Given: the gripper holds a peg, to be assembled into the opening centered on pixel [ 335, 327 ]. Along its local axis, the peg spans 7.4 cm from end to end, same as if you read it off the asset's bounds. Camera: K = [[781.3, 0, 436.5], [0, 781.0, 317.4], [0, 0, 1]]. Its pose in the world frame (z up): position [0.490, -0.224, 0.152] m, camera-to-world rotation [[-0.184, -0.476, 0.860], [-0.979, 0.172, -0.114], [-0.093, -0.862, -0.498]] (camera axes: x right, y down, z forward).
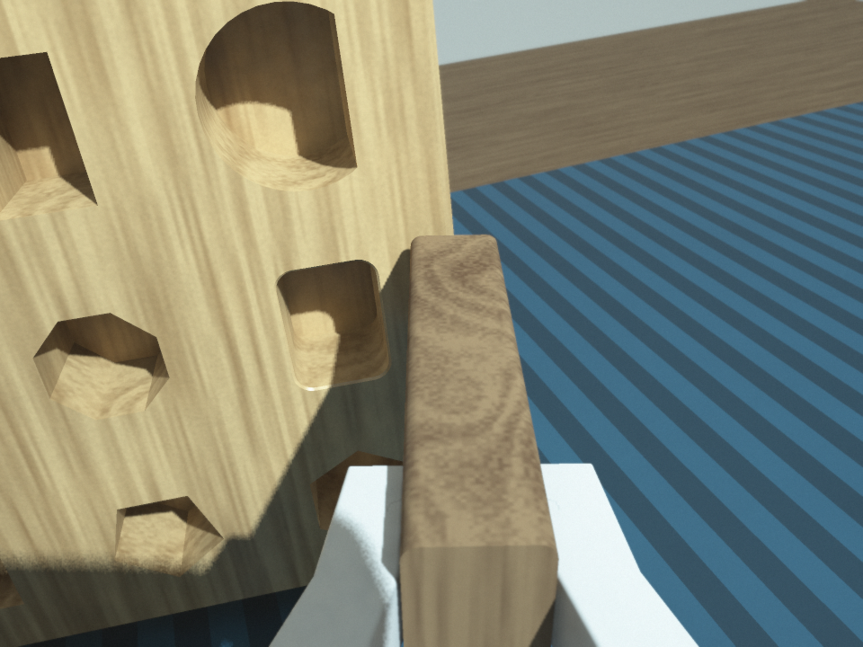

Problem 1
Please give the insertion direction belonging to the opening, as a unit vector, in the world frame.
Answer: [1.00, 0.00, 0.00]

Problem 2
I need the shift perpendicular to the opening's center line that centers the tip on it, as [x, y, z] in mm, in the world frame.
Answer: [0.0, 22.9, -6.1]

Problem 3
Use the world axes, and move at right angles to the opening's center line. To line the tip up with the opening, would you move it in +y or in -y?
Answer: +y

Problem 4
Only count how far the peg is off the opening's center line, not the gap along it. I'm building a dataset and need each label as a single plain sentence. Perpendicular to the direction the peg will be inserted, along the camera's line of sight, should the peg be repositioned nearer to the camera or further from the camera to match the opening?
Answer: It should be repositioned further from the camera.

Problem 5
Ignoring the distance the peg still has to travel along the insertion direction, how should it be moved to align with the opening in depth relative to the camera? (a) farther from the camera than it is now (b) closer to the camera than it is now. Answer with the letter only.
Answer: a

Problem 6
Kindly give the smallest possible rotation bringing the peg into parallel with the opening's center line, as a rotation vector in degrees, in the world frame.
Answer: [0, 0, 10]

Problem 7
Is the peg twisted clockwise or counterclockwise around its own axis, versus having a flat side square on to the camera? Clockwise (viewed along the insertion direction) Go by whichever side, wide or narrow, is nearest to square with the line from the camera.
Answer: clockwise

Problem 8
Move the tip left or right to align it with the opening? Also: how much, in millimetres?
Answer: left, 23.5 mm

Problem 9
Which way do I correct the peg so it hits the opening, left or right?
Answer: left

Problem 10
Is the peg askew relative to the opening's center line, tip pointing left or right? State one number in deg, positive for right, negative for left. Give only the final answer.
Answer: +10

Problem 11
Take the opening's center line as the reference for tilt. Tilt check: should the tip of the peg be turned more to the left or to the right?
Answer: left

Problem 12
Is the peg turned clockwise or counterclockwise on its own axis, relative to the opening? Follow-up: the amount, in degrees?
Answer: clockwise, 5°

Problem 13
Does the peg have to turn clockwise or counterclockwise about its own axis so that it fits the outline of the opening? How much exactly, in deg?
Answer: counterclockwise, 5°

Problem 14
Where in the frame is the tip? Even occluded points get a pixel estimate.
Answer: (453, 291)

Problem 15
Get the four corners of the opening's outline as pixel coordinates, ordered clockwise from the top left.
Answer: (272, 275), (374, 258), (391, 374), (298, 391)

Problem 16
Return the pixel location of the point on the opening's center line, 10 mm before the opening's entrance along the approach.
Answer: (338, 354)

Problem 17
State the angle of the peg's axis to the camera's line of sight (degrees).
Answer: 28°

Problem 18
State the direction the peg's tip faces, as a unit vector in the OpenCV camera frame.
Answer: [-0.01, -0.50, 0.87]

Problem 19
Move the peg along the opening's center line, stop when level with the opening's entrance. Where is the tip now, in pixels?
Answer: (448, 279)

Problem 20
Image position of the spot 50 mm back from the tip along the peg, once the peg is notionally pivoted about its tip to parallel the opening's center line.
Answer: (531, 462)
